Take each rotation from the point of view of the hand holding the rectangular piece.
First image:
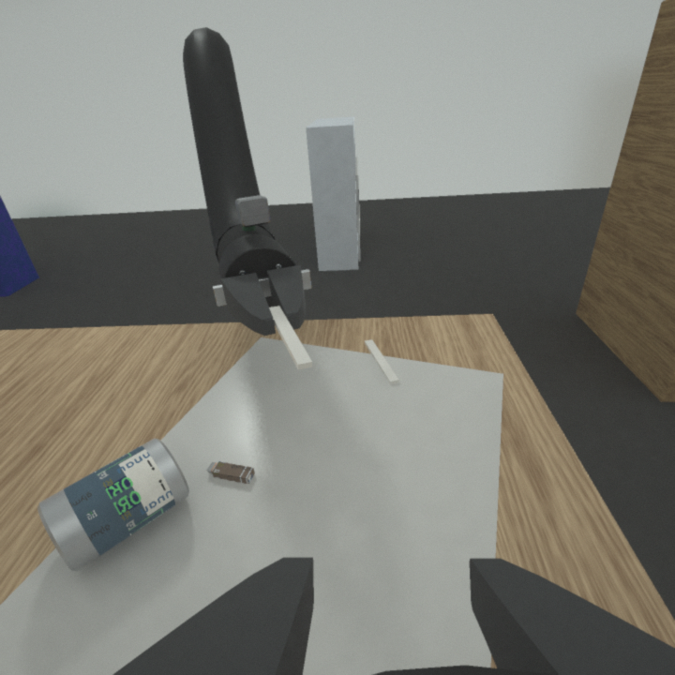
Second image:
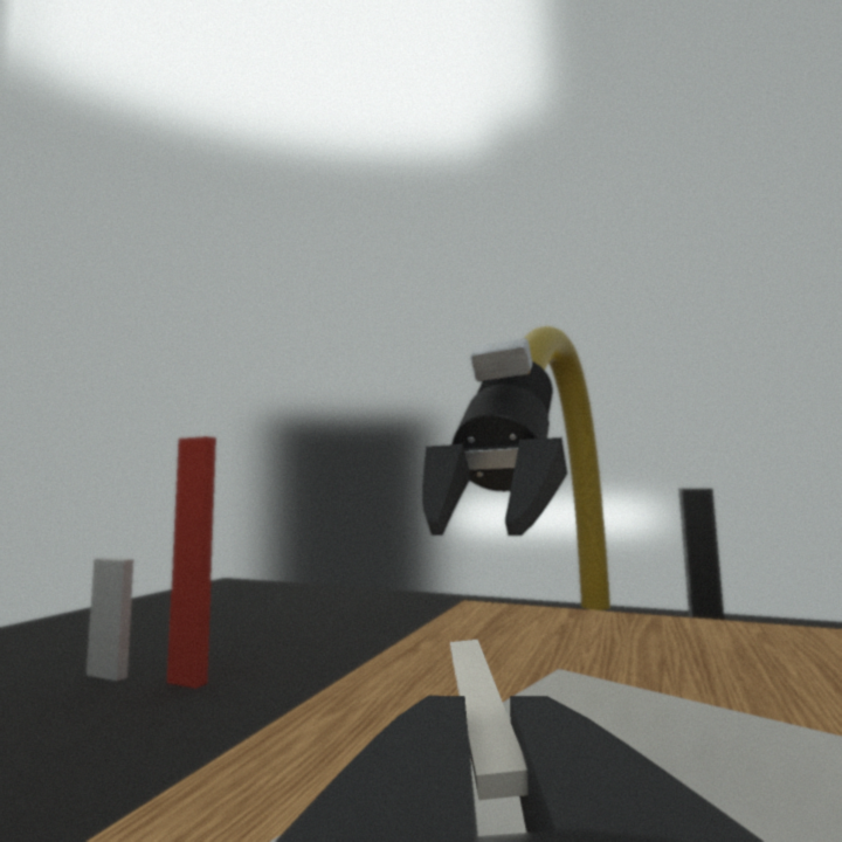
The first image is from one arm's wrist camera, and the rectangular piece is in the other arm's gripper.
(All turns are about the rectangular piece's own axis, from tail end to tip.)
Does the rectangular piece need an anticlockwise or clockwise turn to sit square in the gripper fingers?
clockwise

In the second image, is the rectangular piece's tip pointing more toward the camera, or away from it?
away
